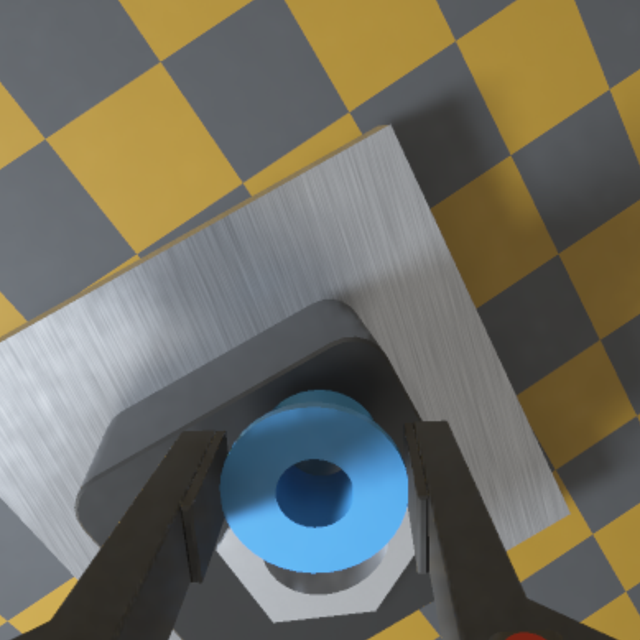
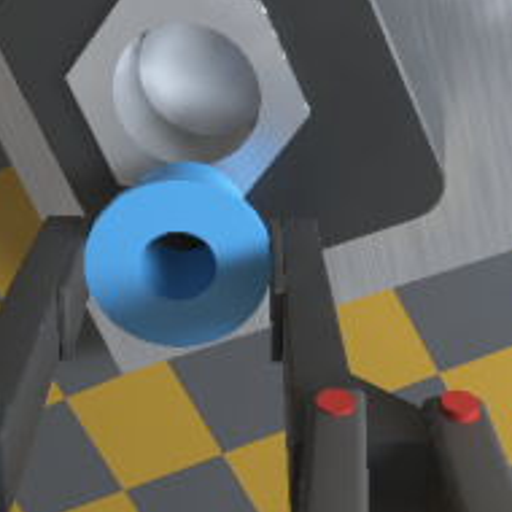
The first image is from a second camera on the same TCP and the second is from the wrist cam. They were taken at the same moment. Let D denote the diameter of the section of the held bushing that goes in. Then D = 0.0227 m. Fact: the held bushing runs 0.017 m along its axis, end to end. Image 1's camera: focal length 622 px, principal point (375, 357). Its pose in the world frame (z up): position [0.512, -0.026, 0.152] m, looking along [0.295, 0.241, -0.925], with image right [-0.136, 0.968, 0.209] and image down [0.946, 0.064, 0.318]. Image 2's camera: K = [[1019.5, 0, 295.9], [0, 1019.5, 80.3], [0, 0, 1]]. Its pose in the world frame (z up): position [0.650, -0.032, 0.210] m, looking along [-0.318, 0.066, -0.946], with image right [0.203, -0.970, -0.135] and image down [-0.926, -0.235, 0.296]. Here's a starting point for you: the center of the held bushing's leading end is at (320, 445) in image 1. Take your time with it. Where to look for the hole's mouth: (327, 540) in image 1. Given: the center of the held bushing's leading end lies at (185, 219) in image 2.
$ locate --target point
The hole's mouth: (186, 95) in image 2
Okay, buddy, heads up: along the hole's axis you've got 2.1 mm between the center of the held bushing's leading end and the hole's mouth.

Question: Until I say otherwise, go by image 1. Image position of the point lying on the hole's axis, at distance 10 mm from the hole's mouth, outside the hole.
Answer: (334, 572)

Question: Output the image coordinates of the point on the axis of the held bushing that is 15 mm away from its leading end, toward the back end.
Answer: (315, 487)

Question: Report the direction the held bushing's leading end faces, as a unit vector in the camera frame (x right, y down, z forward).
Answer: [-0.03, -0.32, 0.95]

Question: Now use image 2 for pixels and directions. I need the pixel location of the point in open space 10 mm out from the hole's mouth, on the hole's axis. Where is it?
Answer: (171, 114)

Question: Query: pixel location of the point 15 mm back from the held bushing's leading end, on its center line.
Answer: (179, 259)

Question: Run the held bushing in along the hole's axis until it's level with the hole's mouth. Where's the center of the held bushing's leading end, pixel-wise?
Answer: (187, 214)

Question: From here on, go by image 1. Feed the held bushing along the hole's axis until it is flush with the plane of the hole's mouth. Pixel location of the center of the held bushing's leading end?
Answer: (318, 440)

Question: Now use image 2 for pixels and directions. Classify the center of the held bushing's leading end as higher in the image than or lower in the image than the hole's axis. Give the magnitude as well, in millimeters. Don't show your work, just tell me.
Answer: lower, 23 mm

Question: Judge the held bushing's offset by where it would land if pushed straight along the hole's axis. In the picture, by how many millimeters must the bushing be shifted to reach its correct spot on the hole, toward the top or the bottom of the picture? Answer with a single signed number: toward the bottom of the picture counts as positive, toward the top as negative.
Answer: -23 mm

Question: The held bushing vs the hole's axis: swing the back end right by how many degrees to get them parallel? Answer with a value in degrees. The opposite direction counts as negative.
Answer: -10
